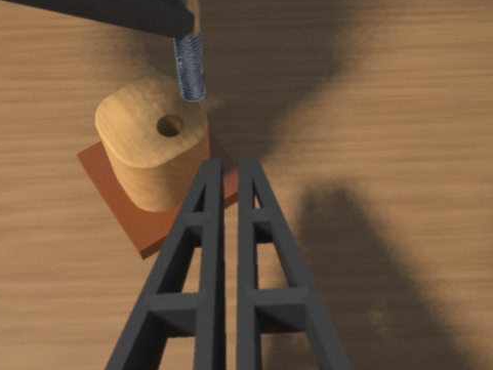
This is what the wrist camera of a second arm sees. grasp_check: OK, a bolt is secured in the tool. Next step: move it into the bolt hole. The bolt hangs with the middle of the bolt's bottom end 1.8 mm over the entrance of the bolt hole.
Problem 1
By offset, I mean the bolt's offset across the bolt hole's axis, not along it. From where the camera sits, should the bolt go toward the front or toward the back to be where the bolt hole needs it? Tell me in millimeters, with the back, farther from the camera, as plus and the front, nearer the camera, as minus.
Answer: -9.5 mm
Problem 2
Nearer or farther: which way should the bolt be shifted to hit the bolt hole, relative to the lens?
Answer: Nearer
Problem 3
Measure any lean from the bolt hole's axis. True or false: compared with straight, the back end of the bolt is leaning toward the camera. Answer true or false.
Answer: false
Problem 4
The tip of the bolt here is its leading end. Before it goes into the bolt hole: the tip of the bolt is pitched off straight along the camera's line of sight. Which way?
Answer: Toward the lens
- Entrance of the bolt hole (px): [170, 125]
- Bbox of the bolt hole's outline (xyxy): [156, 114, 183, 137]
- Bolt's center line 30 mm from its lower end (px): [184, 10]
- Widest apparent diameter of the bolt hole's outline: 28 px
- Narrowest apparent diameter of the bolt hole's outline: 23 px
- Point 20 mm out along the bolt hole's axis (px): [162, 82]
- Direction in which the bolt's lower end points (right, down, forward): [0.01, 0.57, 0.82]
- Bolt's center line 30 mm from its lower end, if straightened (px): [185, 19]
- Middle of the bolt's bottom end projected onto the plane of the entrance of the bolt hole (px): [193, 97]
